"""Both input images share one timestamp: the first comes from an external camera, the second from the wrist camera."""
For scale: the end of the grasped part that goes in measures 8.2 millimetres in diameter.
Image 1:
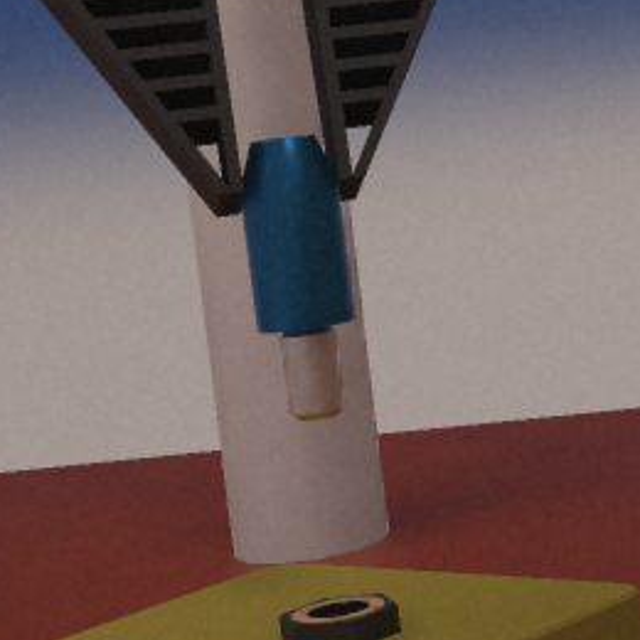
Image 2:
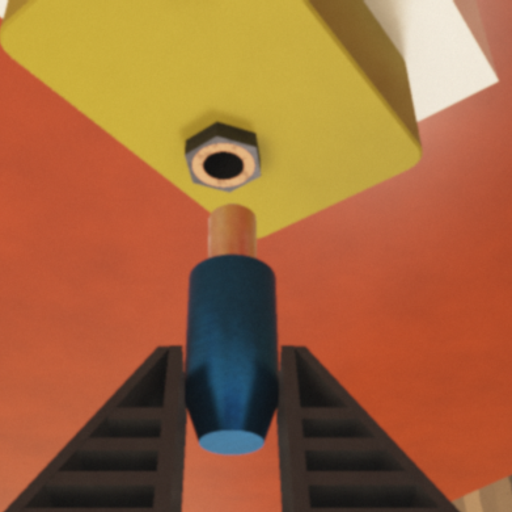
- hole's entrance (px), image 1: [338, 609]
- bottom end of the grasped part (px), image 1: [319, 417]
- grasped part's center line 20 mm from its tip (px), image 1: [301, 285]
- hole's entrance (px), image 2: [223, 165]
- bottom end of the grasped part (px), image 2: [232, 214]
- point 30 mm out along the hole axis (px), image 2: [222, 284]
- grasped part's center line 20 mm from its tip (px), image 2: [232, 311]
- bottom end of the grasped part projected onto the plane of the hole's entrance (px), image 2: [232, 109]
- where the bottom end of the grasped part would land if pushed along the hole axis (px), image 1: [339, 584]
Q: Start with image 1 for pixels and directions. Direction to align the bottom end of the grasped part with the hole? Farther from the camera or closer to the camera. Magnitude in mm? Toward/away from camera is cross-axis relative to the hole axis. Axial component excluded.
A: 16 mm closer
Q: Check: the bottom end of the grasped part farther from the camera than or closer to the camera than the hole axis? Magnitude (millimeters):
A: 16 mm farther
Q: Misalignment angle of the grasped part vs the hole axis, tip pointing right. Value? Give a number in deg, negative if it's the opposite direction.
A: 0.4
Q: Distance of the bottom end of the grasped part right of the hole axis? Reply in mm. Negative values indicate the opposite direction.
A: 1
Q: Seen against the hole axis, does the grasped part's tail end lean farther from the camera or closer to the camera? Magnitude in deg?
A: 1.5° farther
